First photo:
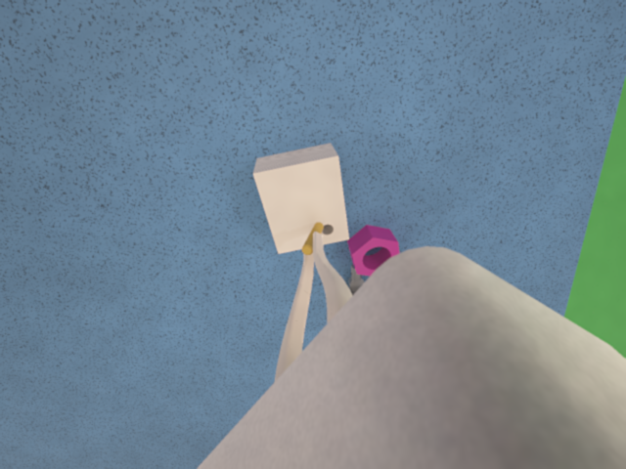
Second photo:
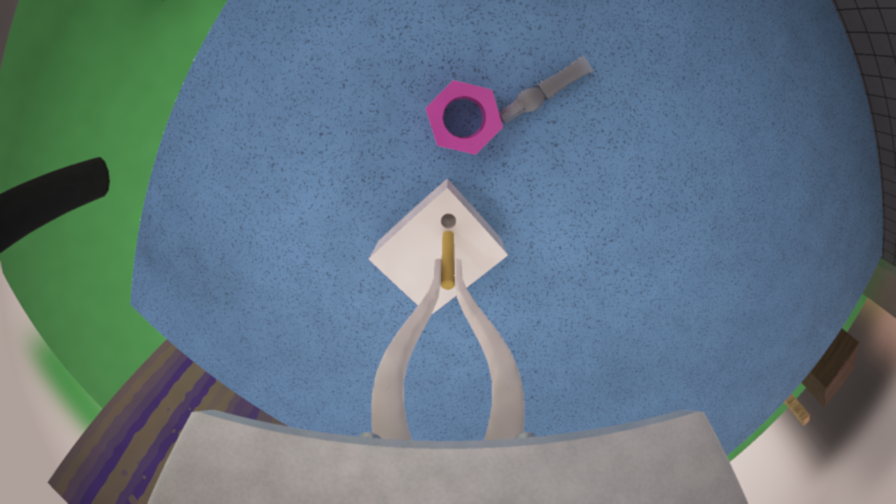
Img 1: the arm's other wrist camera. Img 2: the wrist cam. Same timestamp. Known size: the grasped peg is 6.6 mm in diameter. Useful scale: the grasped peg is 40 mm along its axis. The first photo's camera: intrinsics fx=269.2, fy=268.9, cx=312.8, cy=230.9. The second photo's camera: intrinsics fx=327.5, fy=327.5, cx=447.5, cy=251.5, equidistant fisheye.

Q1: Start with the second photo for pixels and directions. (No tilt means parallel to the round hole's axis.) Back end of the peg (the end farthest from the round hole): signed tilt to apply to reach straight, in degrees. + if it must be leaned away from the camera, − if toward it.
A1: -19°
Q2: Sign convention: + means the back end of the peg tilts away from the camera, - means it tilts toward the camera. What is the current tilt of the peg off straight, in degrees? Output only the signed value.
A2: +19
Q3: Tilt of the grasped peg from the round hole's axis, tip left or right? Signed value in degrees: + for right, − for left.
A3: 0
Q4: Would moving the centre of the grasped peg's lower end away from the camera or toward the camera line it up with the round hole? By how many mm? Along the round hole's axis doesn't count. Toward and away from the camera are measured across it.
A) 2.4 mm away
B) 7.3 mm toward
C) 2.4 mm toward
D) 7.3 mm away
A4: B
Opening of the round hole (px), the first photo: (327, 229)
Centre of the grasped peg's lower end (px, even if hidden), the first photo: (319, 226)
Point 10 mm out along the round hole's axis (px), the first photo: (329, 237)
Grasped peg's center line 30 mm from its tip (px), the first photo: (310, 243)
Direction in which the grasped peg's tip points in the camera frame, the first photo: [0.19, -0.37, 0.91]
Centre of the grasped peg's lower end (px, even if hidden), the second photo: (448, 233)
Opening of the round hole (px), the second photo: (448, 221)
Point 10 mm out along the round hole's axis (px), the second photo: (448, 226)
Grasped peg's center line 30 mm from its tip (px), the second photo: (447, 271)
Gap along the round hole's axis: 1.0 mm
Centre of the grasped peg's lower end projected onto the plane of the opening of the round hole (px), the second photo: (448, 233)
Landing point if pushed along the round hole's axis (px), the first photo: (318, 225)
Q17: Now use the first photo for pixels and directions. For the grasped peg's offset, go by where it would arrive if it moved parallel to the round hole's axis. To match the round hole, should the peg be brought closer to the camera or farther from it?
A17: Farther
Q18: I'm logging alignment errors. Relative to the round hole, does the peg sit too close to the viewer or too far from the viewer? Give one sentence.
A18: It sits too close to the viewer.
